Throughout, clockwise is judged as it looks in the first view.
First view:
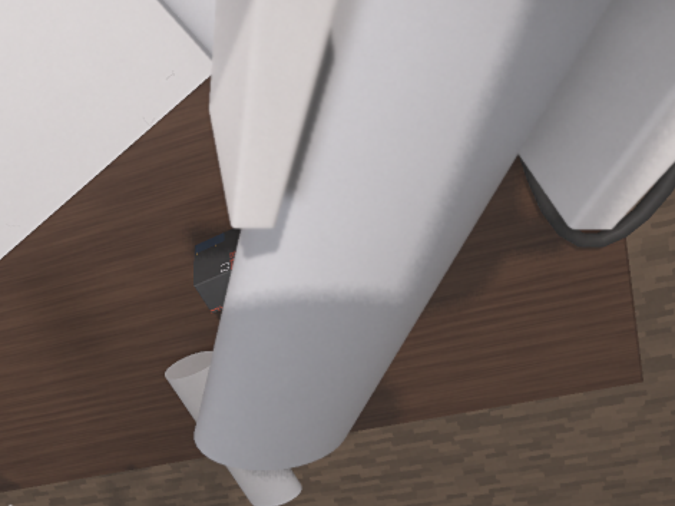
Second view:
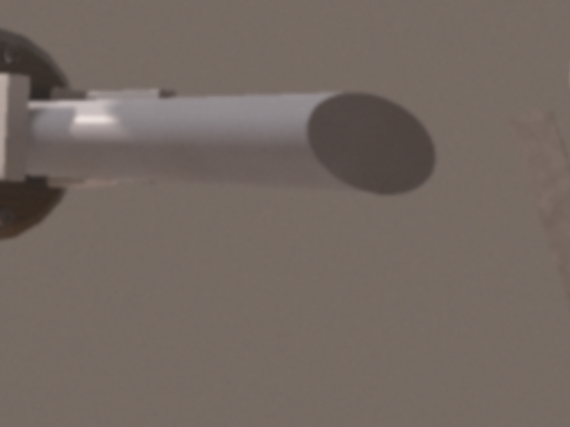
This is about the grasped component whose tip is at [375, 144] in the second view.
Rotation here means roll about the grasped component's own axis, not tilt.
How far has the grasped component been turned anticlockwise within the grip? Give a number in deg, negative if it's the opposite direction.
8
